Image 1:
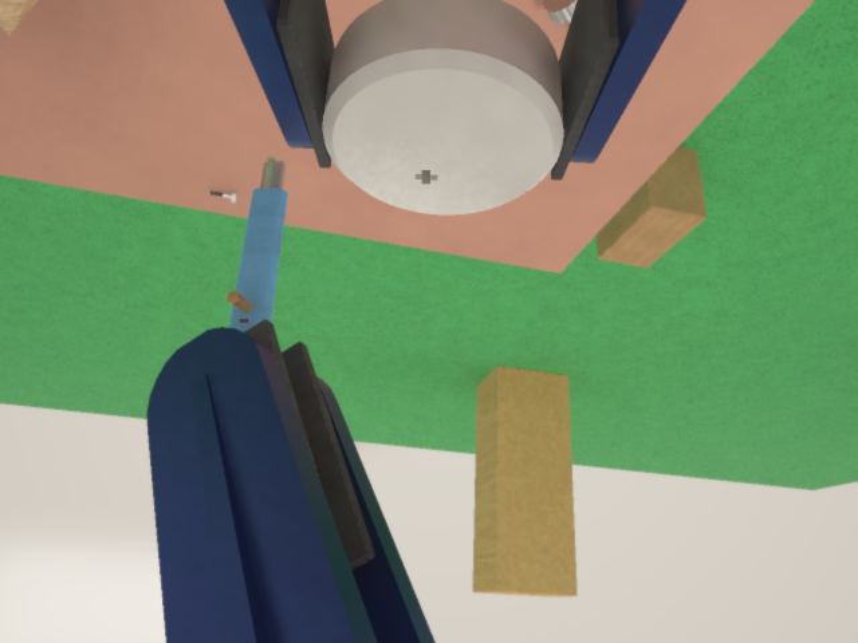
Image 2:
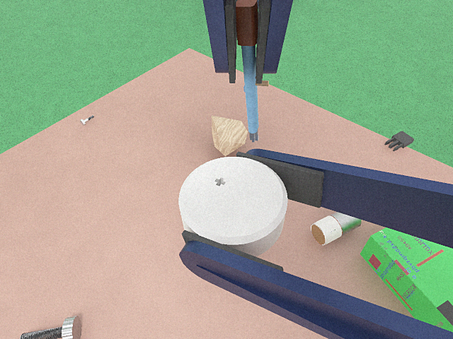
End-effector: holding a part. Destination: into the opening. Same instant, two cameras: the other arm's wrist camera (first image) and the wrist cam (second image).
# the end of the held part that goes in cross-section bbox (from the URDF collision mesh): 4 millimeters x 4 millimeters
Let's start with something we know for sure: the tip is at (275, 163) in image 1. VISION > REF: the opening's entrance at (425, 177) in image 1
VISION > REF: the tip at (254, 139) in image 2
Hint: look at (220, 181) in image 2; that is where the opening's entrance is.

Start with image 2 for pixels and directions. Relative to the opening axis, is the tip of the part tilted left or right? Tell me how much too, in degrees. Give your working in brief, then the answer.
Tip at (254, 139)
50 mm back along its center line: (248, 36)
If it were straight, that would be at (259, 39)
The difference has a component of 11.8 px left
At about 2.76 px/mm, that's 11.8 / 2.76 = 4.3 mm
Its back end leans asin(4.3 / 50) = 5° that way, so its tip points right
Final answer: Right, 5 degrees
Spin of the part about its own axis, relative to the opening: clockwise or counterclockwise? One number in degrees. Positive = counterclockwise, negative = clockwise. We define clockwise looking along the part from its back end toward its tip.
11
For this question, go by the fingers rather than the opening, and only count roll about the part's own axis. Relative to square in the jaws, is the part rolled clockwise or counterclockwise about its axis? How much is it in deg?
Clockwise, 13 degrees
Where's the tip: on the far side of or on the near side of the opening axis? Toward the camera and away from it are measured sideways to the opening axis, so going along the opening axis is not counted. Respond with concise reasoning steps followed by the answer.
Image 2: tip at (254, 139), opening at (220, 181)
Image 1: tip at (275, 163), opening at (425, 177)
Let g be the gap along the axis, d the offset away from image 2's camera, and s the offset to the right in image 2
s ≈ 15.1 mm
In image 2 it looks 19.0 mm out along the axis: 0.63 g + 0.77 d - 0.07 s = 19.0
In image 1 it looks -29.6 mm across the axis (right is positive): -0.89 d - 0.46 s = -29.6
Solving: g = 0.7 mm, d = 25.5 mm
Final answer: Far side
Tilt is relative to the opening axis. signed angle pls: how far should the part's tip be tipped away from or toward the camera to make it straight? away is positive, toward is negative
+3°
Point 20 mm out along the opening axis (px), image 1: (420, 264)
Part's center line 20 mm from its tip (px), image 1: (260, 256)
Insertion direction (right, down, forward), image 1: [0.04, -0.91, 0.41]
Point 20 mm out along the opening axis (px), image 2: (218, 148)
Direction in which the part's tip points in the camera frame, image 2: [0.10, 0.69, 0.72]
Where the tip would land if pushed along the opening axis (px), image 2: (254, 140)
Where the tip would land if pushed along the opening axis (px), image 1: (275, 161)
